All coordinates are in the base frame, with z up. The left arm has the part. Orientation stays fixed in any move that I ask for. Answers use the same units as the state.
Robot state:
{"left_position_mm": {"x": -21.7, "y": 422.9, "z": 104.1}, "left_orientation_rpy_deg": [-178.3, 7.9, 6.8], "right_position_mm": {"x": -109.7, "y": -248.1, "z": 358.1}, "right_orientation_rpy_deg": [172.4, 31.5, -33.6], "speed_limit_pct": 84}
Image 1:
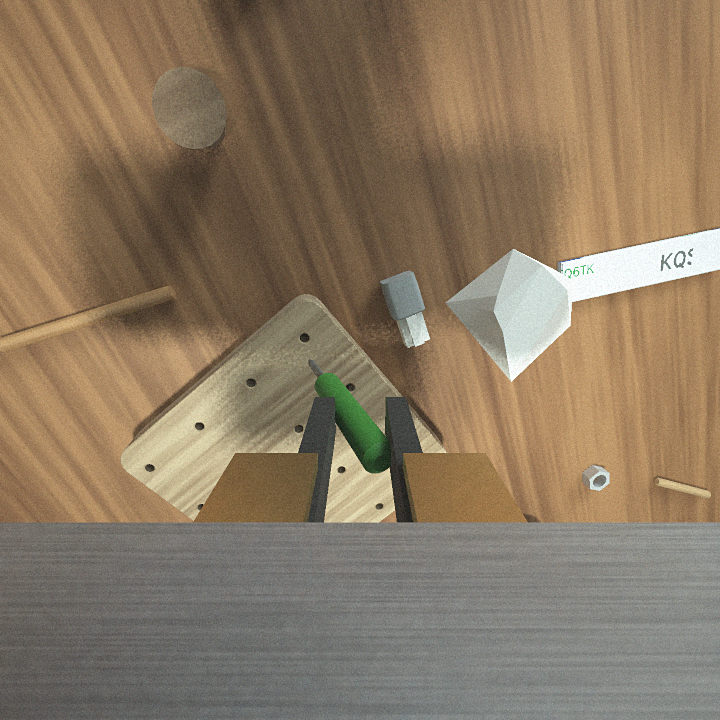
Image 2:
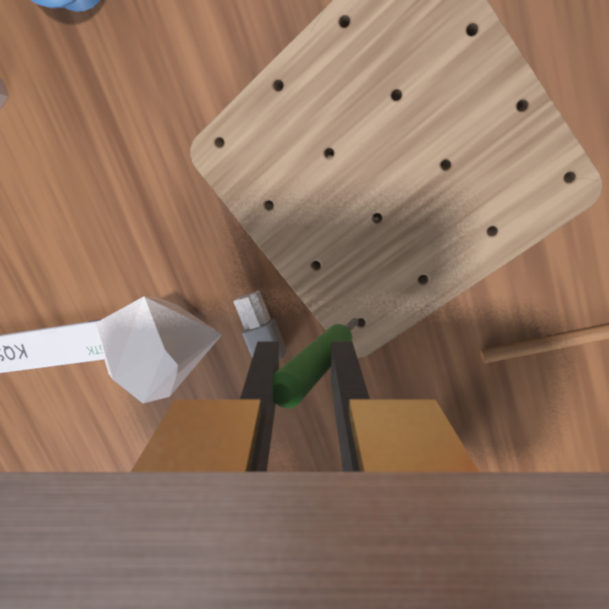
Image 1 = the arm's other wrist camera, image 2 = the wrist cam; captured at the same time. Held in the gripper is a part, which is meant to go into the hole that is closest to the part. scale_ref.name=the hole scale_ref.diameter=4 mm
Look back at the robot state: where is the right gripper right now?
{"x": -109.7, "y": -248.1, "z": 358.1}
